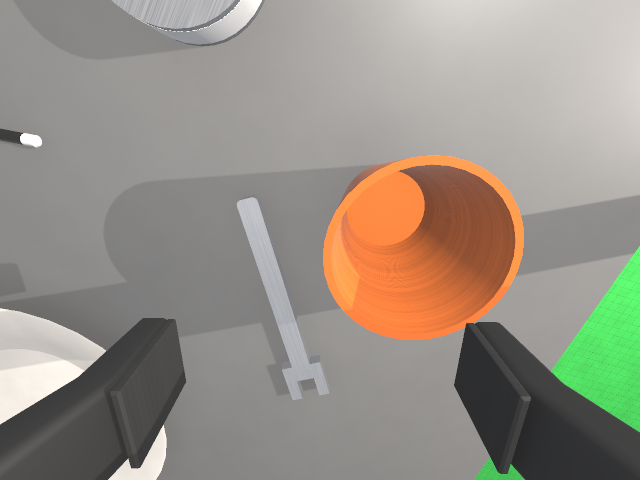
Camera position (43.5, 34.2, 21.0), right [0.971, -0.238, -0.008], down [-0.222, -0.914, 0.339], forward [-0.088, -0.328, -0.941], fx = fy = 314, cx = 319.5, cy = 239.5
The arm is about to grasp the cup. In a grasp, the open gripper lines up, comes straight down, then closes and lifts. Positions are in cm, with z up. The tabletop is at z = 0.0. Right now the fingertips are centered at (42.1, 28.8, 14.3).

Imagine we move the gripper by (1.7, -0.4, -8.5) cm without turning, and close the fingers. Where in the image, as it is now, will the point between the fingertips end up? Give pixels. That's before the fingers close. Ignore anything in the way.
(355, 240)

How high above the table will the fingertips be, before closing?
5.8 cm

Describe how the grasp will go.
It's held firmly, and lifts cleanly.

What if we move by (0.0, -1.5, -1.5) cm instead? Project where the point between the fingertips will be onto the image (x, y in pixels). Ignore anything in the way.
(331, 358)

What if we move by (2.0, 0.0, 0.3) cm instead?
(399, 345)

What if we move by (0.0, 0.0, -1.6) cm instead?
(320, 317)

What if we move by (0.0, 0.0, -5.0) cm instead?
(321, 269)
